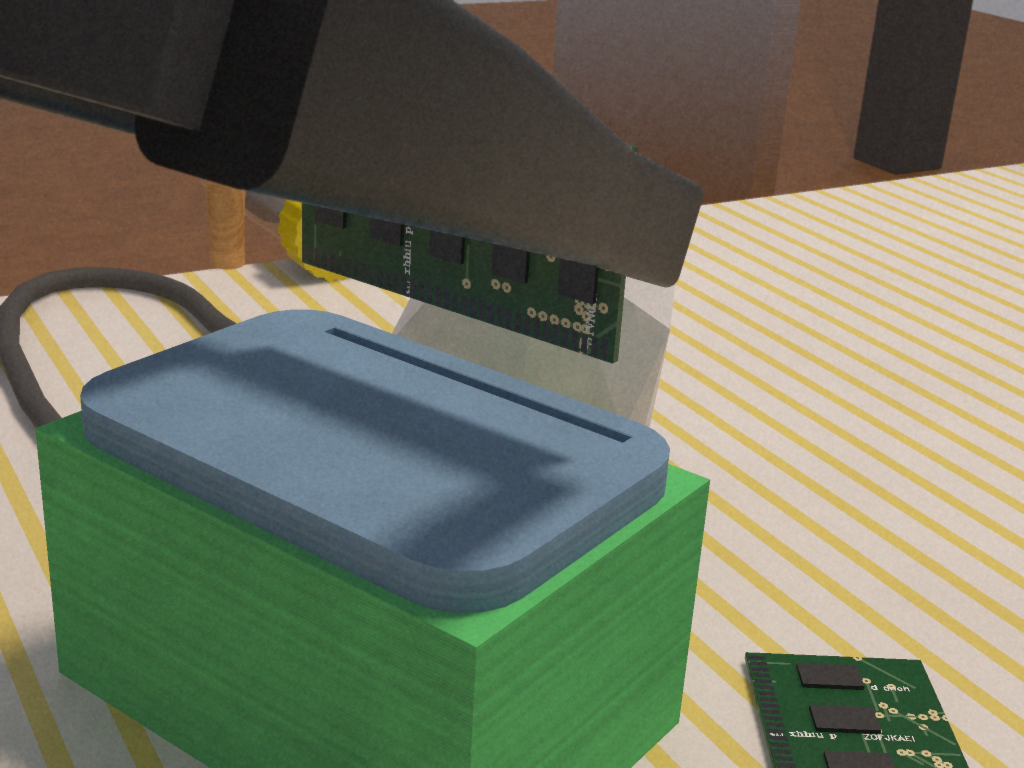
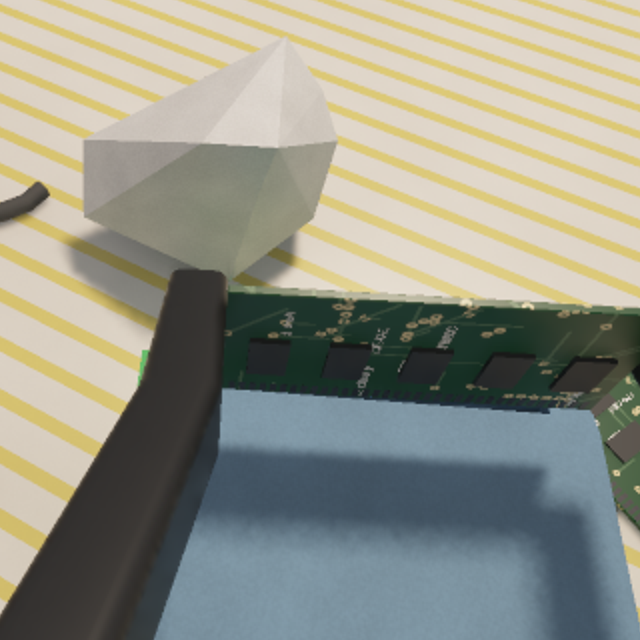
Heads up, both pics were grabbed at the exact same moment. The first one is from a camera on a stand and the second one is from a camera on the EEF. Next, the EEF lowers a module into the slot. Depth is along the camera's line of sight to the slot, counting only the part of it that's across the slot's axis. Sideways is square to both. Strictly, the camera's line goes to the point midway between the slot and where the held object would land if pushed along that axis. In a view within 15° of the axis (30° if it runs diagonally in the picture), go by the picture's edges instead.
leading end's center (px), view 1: (449, 309)
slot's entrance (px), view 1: (467, 380)
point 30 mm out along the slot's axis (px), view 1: (473, 232)
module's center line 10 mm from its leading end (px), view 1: (451, 257)
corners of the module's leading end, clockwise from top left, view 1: (307, 264), (313, 262), (610, 359), (605, 362)
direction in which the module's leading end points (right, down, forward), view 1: [-0.05, 0.91, 0.42]
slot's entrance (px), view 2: (380, 393)
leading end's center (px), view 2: (404, 396)
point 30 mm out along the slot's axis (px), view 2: (410, 330)
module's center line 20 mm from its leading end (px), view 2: (428, 350)
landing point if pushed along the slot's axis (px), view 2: (387, 427)
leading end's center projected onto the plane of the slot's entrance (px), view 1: (445, 394)
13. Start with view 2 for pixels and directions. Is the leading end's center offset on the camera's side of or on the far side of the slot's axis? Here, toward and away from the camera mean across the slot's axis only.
camera's side
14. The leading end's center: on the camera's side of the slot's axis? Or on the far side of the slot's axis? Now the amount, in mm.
6.5 mm to the camera's side
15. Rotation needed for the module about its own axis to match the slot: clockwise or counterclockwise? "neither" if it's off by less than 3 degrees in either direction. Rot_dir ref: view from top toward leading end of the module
neither
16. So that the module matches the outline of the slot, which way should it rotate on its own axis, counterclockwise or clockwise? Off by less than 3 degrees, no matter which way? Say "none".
none
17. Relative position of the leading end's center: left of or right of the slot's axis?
right
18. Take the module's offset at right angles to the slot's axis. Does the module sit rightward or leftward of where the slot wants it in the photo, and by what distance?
Rightward, 4.4 mm
